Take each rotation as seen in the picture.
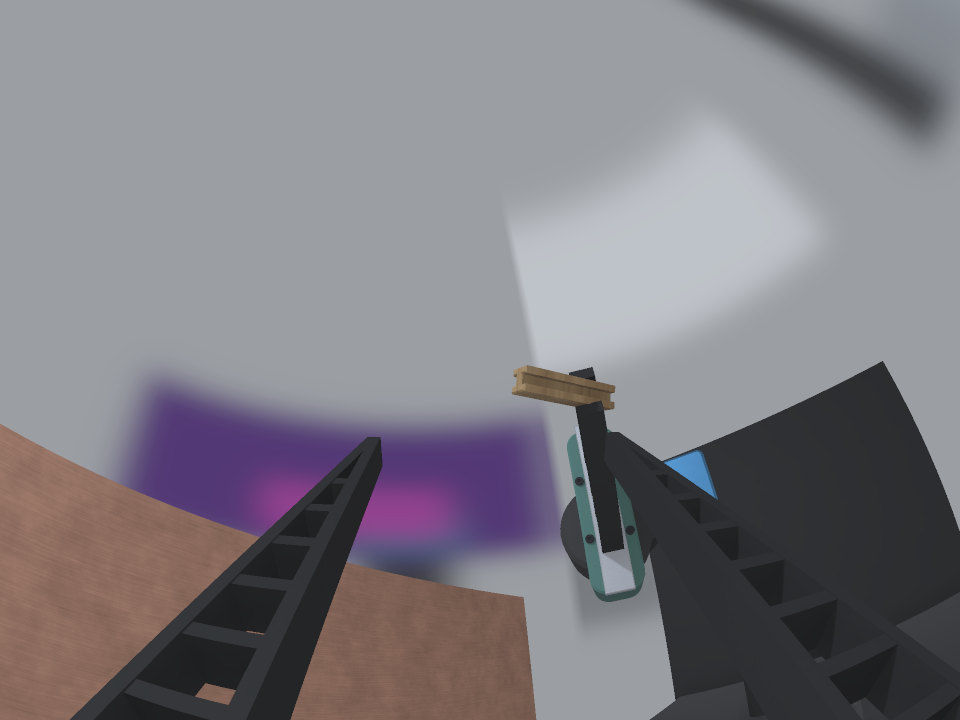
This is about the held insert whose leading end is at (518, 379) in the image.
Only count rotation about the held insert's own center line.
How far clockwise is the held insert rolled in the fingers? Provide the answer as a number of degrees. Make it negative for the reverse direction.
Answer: 25.1

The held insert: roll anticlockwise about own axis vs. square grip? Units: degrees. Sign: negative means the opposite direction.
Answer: -25.1
